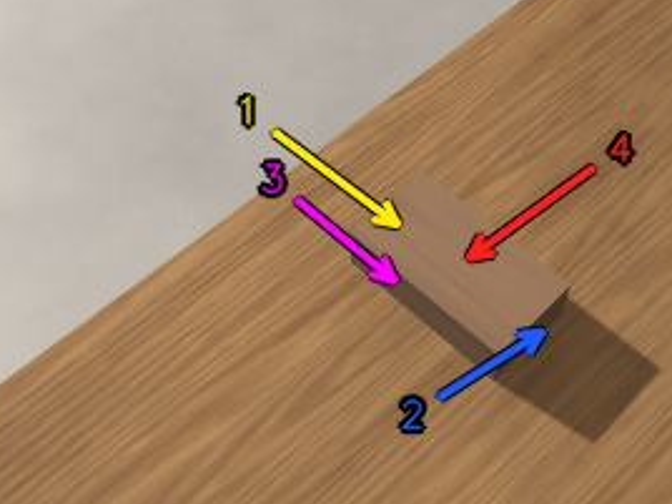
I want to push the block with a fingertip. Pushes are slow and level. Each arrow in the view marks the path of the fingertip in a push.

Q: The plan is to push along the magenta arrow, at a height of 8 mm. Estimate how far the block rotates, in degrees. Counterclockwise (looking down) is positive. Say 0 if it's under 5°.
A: 20
